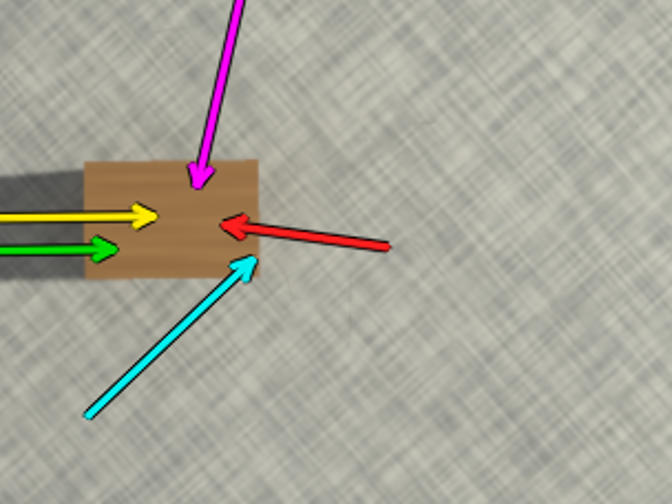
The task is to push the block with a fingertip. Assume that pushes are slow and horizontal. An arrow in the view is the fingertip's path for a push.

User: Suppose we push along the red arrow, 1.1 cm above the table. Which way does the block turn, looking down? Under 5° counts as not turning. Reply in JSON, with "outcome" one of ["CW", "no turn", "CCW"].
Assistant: {"outcome": "no turn"}
